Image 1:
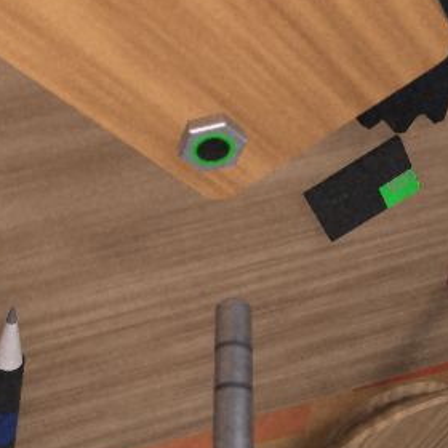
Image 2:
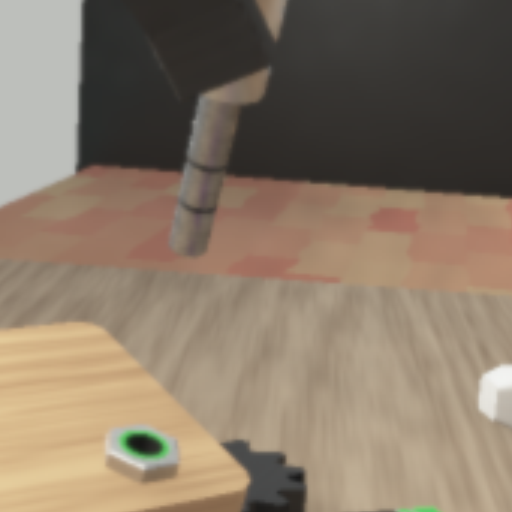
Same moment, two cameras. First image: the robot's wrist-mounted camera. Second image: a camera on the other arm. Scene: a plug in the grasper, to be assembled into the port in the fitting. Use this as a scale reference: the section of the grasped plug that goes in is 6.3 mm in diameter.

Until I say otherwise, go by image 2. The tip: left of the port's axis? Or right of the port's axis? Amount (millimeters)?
left, 0.3 mm
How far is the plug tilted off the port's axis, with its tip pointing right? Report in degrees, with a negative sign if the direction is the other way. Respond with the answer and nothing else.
0
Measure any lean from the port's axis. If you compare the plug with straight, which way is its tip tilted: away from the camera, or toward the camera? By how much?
Away from the camera, 7 degrees
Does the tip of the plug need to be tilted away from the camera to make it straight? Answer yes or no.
no
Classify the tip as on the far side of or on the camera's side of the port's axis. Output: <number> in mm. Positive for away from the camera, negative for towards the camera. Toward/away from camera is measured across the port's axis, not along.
-0.5
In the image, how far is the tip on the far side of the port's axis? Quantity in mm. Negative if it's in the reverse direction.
-0.5
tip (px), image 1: [233, 304]
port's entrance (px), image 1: [213, 149]
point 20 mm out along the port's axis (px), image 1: [224, 224]
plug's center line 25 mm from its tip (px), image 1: [233, 440]
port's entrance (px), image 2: [144, 444]
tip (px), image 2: [187, 251]
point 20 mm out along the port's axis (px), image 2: [166, 346]
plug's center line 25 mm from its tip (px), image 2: [217, 114]
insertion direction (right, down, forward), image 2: [-0.20, 0.88, 0.43]
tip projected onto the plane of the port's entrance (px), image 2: [142, 445]
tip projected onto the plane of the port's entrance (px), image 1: [210, 149]
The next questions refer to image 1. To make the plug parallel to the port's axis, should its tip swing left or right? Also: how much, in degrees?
left, 7°
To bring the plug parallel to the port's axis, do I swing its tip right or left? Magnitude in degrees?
left, 7°
